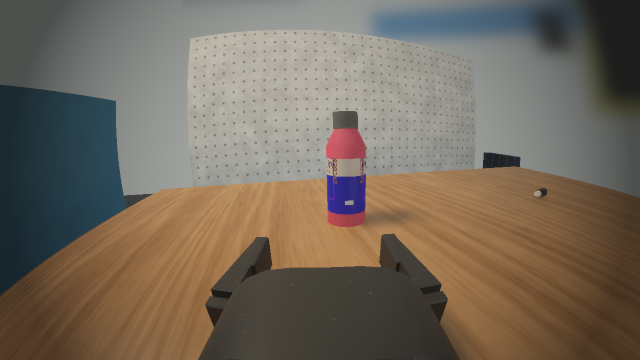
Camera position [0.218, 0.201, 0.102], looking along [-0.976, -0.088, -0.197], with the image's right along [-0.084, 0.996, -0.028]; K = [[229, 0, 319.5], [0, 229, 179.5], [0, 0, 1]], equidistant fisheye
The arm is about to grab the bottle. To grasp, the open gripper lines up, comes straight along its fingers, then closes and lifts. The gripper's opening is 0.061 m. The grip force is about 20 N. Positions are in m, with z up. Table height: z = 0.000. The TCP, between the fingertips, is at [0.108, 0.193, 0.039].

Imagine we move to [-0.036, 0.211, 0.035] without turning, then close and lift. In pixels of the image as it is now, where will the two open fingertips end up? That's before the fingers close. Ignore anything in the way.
[321, 193] and [374, 192]

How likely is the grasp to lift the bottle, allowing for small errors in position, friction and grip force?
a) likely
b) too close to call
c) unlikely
a
